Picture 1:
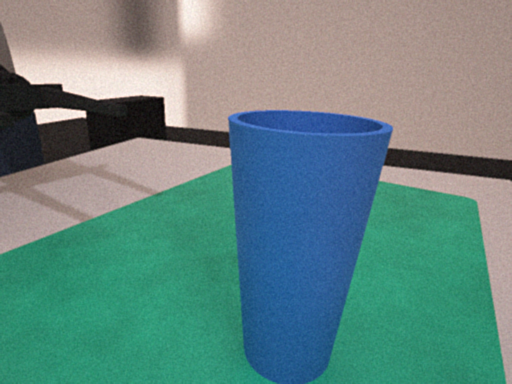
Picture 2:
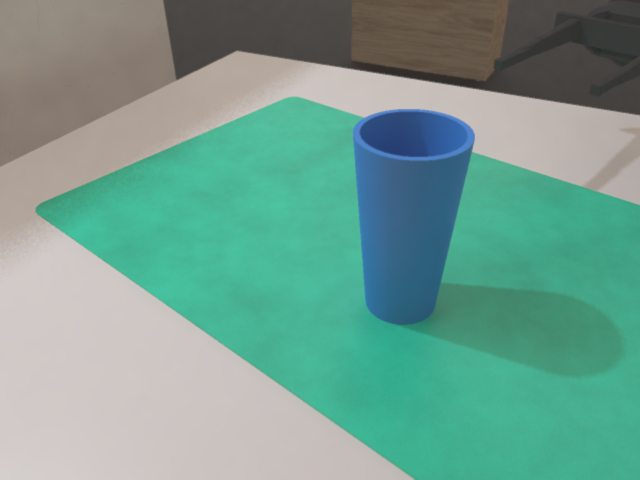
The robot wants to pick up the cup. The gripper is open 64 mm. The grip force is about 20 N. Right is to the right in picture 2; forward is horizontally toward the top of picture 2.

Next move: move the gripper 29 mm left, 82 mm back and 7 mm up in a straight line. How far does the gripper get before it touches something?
All the way
